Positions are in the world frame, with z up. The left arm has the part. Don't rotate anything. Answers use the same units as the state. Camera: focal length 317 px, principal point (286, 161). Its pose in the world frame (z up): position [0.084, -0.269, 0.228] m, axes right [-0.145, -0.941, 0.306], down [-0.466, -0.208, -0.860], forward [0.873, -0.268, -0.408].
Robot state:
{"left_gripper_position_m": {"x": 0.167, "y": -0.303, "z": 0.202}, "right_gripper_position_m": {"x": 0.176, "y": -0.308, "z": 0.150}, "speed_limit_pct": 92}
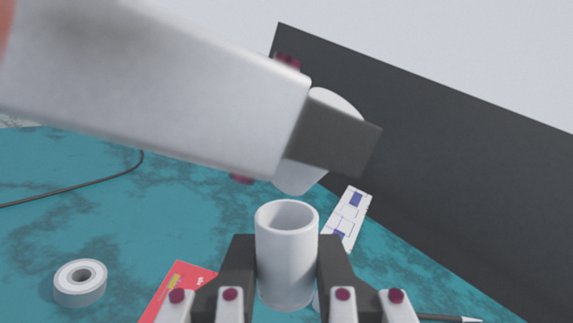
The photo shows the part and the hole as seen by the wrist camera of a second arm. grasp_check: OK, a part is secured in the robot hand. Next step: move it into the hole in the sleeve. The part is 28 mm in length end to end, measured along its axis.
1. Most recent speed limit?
92%
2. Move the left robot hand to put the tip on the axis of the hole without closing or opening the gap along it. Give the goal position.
{"x": 0.167, "y": -0.303, "z": 0.202}
